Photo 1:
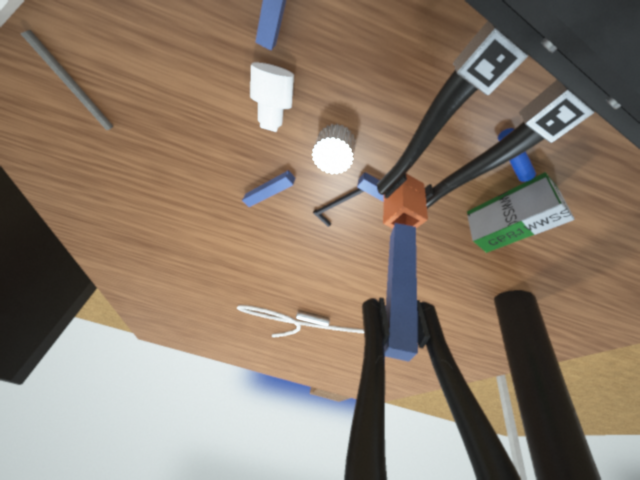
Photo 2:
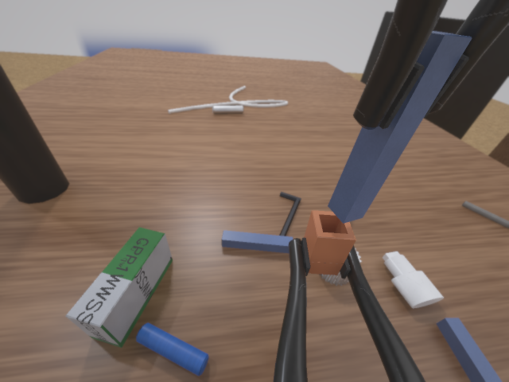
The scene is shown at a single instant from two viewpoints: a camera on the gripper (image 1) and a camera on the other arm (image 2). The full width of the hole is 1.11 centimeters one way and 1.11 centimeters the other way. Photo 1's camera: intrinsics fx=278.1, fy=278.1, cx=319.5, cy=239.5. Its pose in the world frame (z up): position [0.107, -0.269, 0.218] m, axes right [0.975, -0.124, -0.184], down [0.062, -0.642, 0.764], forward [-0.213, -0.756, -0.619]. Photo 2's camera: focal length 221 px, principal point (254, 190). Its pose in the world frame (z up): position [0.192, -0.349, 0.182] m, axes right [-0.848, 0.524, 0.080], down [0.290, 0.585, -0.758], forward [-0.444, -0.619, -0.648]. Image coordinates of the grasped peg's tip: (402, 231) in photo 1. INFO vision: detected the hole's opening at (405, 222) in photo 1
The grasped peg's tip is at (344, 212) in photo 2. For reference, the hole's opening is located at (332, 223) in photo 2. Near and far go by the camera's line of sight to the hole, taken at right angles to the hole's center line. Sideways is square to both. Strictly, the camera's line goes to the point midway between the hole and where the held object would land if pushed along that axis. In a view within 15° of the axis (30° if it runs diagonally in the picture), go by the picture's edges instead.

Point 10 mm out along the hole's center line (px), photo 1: (405, 236)
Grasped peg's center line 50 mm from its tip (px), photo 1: (400, 319)
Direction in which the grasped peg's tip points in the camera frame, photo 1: [0.20, -0.76, 0.62]
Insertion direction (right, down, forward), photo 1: [0.15, -0.78, 0.60]
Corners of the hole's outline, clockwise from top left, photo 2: (318, 214), (341, 215), (348, 233), (323, 232)
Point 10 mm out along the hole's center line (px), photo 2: (338, 208)
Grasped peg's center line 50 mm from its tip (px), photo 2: (406, 92)
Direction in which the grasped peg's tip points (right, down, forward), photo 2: [-0.10, 0.76, 0.64]
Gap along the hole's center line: 8.6 mm
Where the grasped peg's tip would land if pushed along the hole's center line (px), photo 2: (338, 225)
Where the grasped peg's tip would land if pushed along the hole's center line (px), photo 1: (402, 219)
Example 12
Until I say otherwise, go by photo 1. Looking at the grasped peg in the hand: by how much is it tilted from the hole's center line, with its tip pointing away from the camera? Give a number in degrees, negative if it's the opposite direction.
2
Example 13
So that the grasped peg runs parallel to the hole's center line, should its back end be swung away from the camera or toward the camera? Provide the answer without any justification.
Away
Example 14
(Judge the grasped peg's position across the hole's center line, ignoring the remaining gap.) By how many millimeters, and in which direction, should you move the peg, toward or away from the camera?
2.4 mm away from the camera
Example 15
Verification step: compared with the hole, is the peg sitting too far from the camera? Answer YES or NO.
NO
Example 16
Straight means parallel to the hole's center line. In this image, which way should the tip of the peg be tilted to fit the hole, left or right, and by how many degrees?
Left, 2 degrees
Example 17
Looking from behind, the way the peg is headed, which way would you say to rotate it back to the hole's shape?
Clockwise.
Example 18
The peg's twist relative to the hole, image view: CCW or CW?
CCW
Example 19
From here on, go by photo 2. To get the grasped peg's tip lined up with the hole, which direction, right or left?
Left
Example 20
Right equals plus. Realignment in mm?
-2.7 mm
